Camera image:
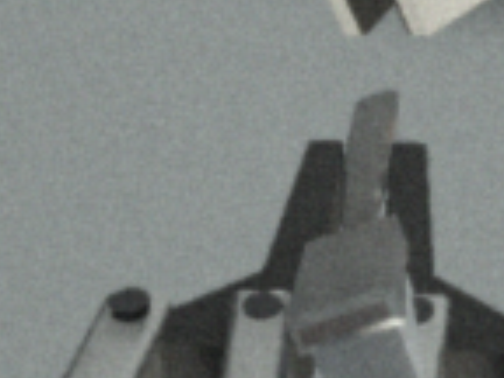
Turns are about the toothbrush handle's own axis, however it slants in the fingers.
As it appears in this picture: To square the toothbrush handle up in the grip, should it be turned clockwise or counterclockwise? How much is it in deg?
clockwise, 20.0 degrees
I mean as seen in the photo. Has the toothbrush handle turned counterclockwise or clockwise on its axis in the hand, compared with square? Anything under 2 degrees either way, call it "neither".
counterclockwise
